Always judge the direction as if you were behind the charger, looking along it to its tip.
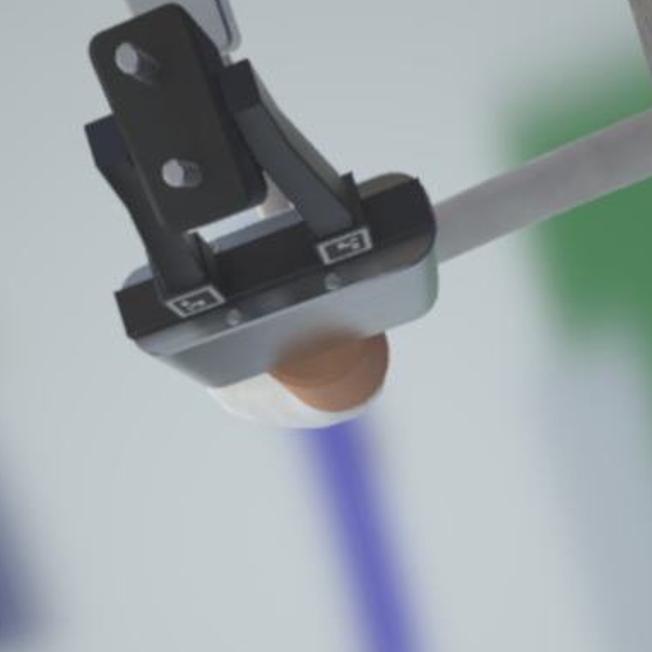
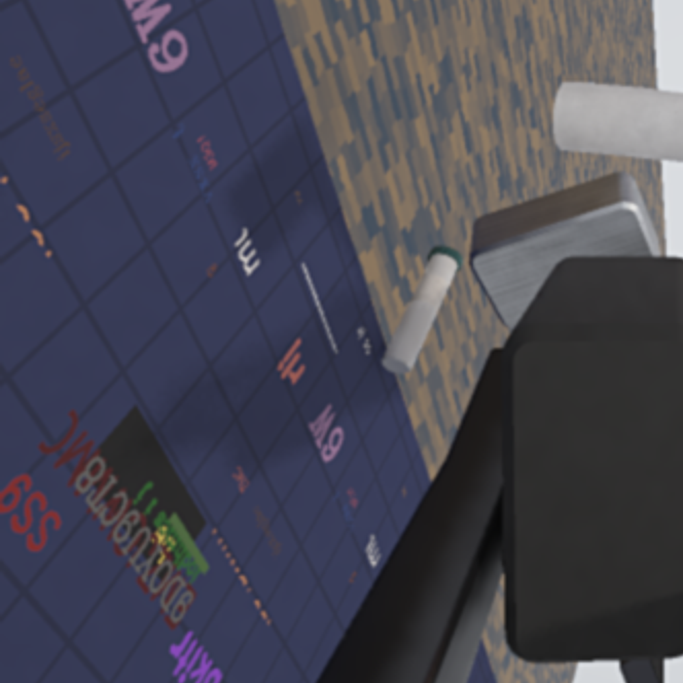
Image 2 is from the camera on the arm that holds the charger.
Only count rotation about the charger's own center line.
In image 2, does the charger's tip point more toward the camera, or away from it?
away

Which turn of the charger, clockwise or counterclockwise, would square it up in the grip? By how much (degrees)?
0°
